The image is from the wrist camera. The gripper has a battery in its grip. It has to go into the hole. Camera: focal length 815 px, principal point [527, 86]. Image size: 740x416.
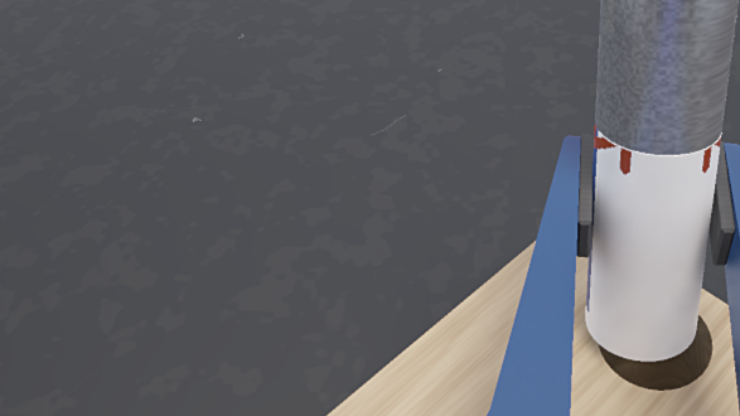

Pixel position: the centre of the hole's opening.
[654, 338]

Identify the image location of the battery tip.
[640, 321]

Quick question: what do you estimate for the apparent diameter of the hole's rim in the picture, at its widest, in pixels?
117

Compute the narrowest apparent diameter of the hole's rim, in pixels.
95

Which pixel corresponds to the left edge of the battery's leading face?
[586, 312]

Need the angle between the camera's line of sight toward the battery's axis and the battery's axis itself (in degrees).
48

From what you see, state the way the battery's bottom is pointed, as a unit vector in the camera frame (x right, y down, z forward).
[-0.01, 0.90, 0.45]

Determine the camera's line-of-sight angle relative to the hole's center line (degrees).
36

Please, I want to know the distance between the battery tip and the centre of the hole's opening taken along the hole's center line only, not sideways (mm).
2.0

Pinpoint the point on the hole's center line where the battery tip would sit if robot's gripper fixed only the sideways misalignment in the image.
[655, 332]

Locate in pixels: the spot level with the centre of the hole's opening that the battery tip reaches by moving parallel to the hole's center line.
[639, 328]

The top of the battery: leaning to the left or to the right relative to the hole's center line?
Left

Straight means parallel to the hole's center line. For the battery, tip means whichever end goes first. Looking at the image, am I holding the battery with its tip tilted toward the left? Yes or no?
No

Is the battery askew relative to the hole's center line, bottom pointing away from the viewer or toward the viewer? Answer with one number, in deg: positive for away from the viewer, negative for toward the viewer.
-11

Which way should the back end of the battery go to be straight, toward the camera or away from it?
Toward the camera, by 11°.

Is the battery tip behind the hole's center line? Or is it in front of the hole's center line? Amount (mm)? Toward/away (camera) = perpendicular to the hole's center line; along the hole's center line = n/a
1.8 mm behind
